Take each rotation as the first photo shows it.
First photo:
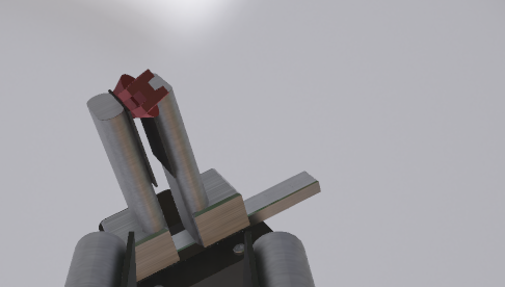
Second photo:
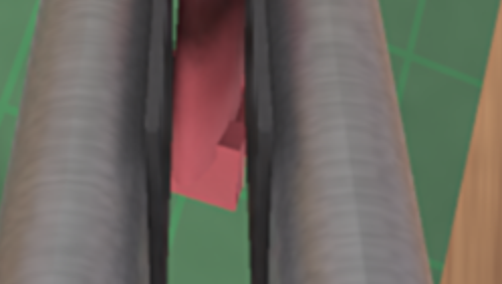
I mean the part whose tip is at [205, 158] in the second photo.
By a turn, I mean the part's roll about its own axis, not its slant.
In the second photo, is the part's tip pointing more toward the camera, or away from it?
Away
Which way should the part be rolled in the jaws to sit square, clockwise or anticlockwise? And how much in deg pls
Clockwise, 18°
